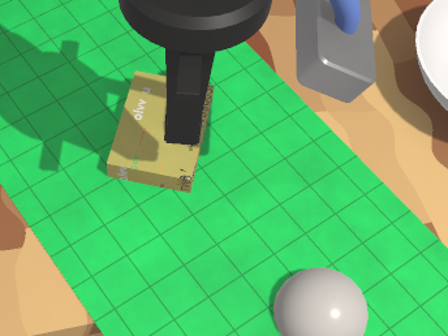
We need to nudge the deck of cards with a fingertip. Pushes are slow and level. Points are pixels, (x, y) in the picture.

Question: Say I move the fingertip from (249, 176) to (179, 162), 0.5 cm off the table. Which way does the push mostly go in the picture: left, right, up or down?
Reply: left

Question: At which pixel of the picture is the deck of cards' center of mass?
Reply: (162, 130)

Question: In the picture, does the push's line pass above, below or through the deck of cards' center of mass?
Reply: Below it

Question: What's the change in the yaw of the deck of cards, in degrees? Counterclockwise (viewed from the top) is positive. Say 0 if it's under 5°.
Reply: -18
